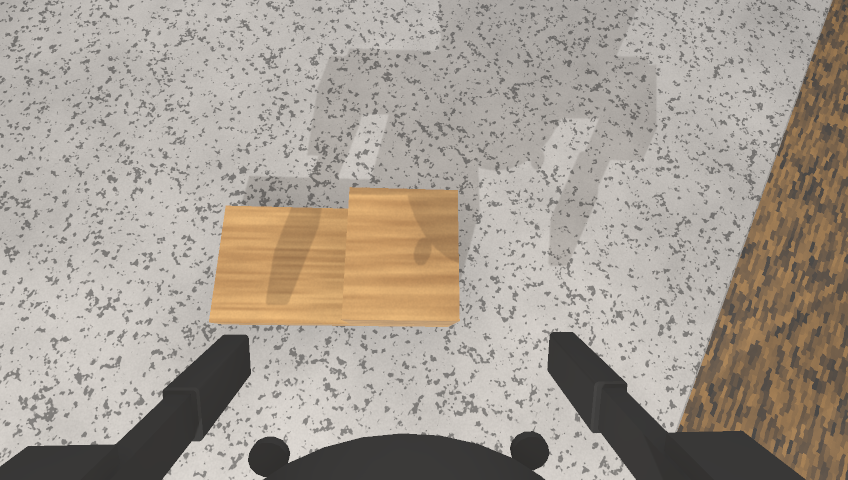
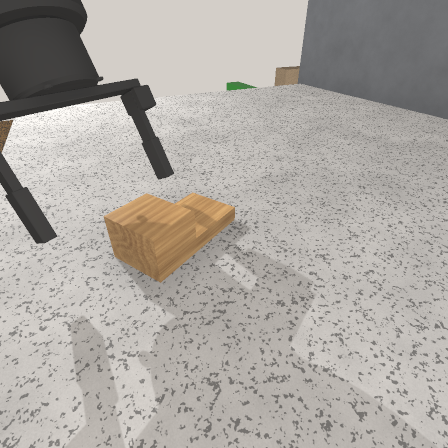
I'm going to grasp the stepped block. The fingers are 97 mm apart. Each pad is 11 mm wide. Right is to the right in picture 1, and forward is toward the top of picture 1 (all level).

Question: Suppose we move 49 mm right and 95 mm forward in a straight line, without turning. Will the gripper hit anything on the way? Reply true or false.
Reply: true
